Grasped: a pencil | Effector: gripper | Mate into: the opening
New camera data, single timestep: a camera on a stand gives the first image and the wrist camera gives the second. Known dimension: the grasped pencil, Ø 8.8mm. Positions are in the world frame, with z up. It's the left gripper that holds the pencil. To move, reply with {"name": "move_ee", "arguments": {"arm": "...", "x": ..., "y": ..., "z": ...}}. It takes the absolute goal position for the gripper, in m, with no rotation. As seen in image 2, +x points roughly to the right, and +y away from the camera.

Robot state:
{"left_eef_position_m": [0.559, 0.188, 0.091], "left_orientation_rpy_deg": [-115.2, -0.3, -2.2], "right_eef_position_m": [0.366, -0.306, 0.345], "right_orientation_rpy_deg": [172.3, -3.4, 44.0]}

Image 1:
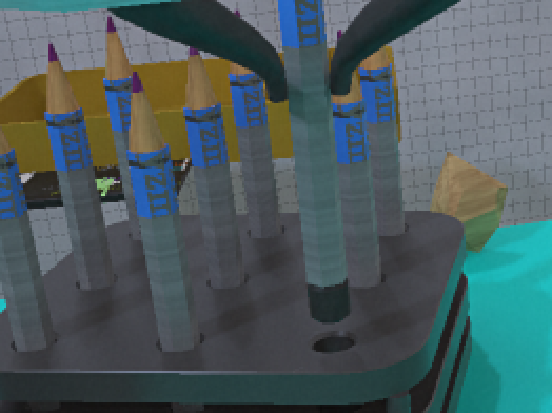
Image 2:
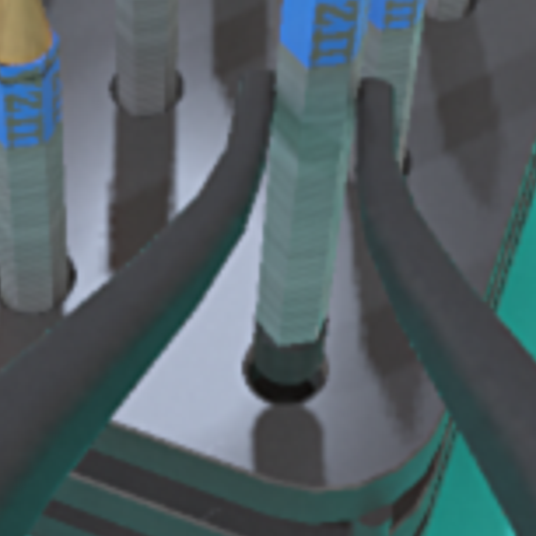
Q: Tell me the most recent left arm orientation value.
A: [-115.2, -0.3, -2.2]
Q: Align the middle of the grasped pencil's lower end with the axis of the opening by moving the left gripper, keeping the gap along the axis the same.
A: {"name": "move_ee", "arguments": {"arm": "left", "x": 0.559, "y": 0.191, "z": 0.091}}
